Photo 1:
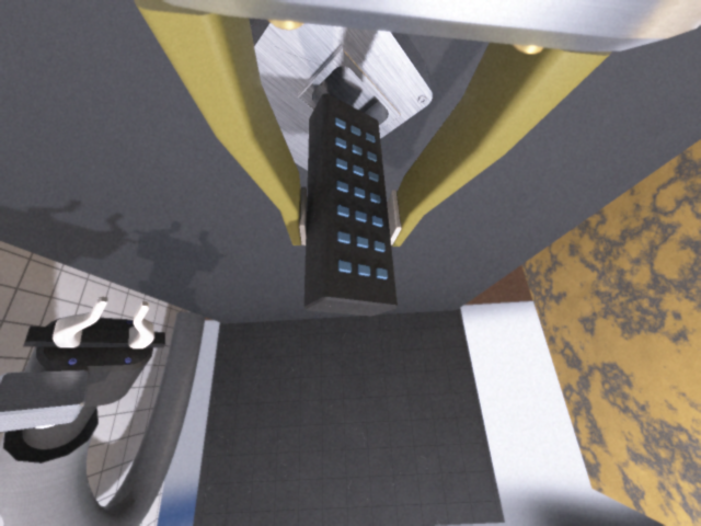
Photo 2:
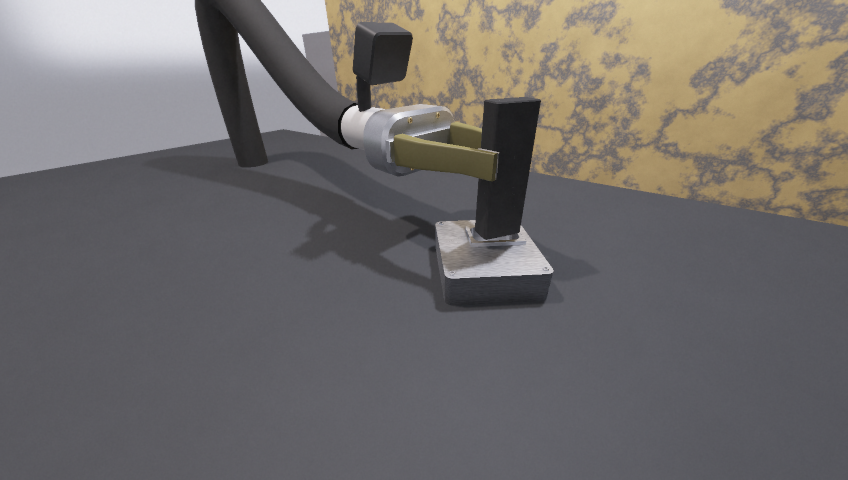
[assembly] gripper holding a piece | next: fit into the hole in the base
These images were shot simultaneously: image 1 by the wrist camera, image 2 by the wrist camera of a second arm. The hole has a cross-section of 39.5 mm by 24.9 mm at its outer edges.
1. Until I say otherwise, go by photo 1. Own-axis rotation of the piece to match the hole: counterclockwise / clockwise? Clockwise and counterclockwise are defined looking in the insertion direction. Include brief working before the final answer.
Across its leading end, its midline runs from [316, 106] to [369, 132]
Matched to the hole, that would run from [321, 100] to [363, 137]
So it's rolled about 16° counterclockwise
Answer: clockwise

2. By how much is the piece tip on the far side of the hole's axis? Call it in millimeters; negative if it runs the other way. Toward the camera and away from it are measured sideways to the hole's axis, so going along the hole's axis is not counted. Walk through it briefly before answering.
Photo 1: leading end at [344, 120], hole at [351, 106]
Photo 2: leading end at [496, 231], hole at [494, 233]
Let g be the gap along the axis, d the offset away from photo 1's camera, and s the offset to the right in photo 1
s ≈ -4.5 mm
In photo 1 it looks 6.1 mm out along the axis: 0.61 g + 0.79 d + 0.02 s = 6.1
In photo 2 it looks 1.5 mm out along the axis: 0.88 g - 0.18 d + 0.44 s = 1.5
Solving: g = 4.8 mm, d = 4.1 mm
Answer: +4.1

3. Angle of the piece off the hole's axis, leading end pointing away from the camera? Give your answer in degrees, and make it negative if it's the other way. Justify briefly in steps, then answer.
If it were straight, the piece would be seen about 40° from end-on
It's seen about 40° from end-on
Its back end leans 40 - 40 = 0°
Answer: 0

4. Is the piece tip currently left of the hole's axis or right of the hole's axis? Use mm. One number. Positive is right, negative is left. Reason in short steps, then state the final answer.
Leading end at [344, 120], hole at [351, 106]
Gap along the axis ≈ 4.8 mm
Pushed straight in, it lands at [343, 114]
Its miss has a component of 8.3 px left
Scale that way ≈ 1.87 px/mm
Offset = 8.3 / 1.87 = 4.4 mm
Answer: -4.4

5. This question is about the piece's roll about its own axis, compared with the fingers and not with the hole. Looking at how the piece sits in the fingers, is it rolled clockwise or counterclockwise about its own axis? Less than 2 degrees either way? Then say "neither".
clockwise
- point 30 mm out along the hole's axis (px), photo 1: [355, 150]
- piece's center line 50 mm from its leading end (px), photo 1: [347, 198]
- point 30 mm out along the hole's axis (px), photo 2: [497, 201]
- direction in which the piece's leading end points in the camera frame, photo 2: [0.02, 0.86, 0.52]
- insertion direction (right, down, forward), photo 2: [0.02, 0.86, 0.50]
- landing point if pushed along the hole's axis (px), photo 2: [496, 236]
